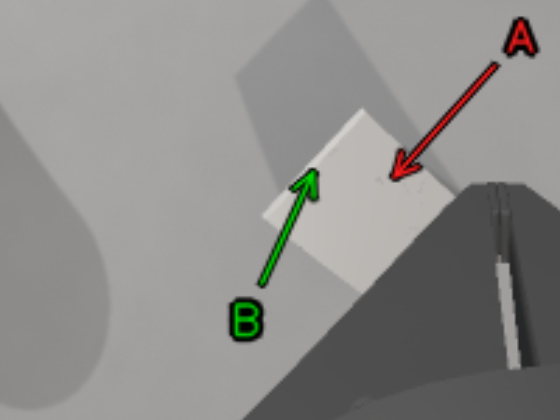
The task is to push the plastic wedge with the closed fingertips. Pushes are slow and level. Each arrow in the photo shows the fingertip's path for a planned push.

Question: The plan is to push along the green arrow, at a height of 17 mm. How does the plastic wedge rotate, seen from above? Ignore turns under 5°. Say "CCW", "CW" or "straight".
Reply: CW
